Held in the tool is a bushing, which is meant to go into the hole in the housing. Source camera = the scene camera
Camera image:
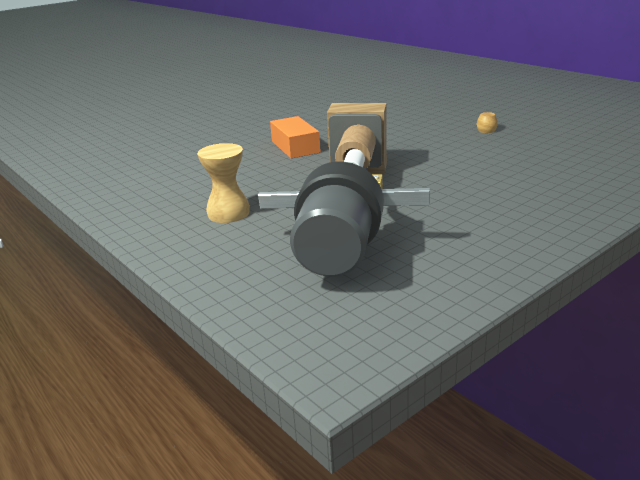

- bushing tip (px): (355, 158)
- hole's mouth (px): (352, 158)
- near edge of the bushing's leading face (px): (358, 149)
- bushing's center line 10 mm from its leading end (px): (354, 162)
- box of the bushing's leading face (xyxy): [346, 149, 364, 167]
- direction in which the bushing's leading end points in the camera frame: [0.17, -0.47, 0.87]
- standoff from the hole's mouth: 3.1 mm
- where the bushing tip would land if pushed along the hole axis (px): (355, 157)
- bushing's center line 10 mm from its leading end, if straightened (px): (354, 162)
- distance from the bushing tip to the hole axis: 3.0 mm
